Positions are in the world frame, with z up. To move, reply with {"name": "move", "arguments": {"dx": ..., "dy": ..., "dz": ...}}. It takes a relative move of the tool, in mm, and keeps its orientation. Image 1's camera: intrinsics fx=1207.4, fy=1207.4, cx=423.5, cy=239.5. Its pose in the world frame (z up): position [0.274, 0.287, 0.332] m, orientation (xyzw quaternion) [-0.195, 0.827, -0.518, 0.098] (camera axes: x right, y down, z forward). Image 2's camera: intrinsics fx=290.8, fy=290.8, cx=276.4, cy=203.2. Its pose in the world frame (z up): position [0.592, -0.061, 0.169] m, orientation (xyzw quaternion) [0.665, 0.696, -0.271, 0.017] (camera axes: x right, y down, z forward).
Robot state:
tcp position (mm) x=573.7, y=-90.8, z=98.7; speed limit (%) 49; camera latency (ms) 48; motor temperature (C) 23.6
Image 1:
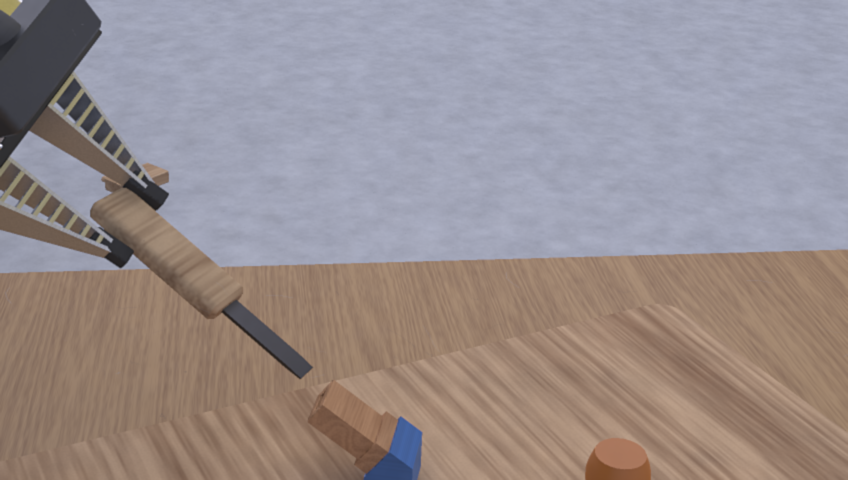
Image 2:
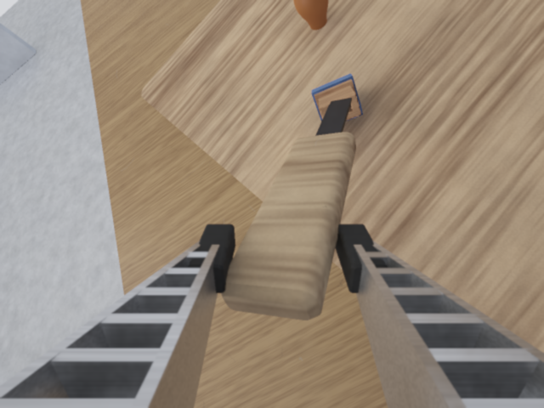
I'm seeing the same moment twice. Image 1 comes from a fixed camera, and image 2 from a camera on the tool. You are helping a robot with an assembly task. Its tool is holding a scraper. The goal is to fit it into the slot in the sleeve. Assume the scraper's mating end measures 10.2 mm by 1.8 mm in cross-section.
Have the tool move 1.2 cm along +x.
{"name": "move", "arguments": {"dx": 12.0, "dy": 0.0, "dz": 0.0}}
